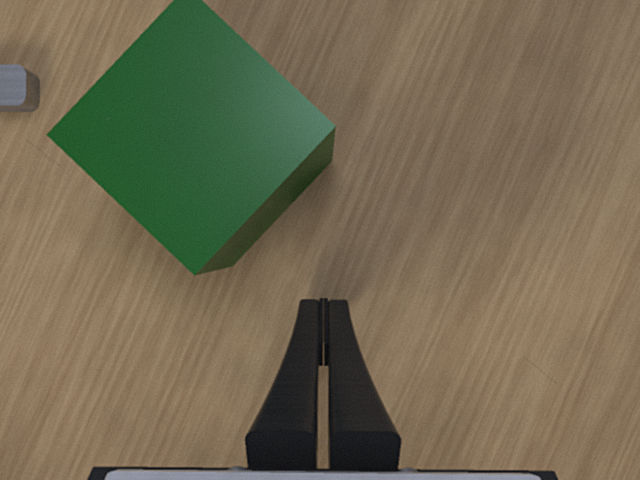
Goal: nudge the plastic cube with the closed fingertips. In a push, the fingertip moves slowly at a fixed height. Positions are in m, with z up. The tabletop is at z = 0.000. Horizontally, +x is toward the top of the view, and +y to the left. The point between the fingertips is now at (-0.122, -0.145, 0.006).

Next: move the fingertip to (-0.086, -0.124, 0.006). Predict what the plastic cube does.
It slides along with almost no turn.
